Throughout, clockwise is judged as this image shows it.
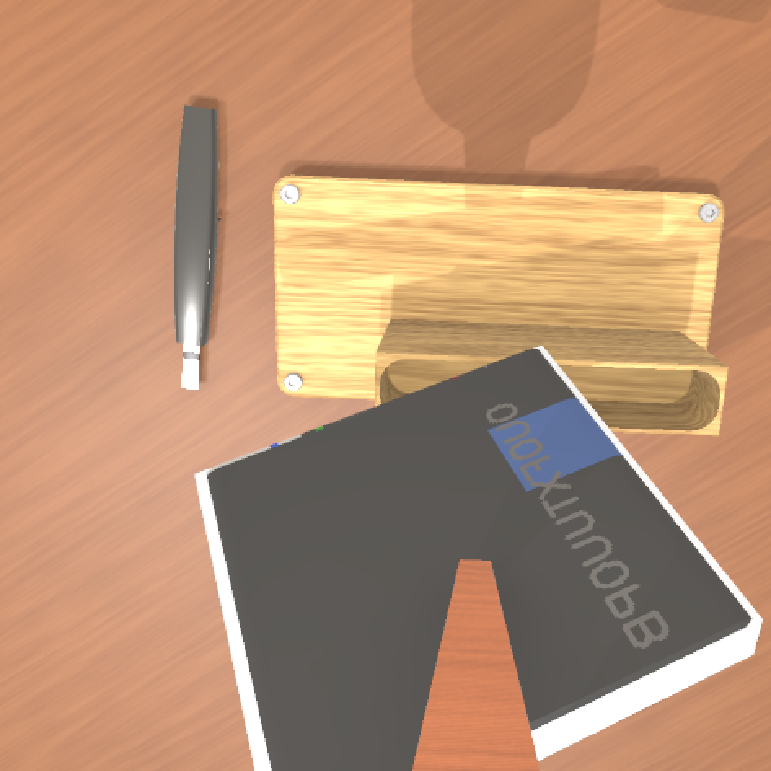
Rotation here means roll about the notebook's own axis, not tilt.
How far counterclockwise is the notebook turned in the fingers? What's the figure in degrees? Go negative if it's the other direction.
20
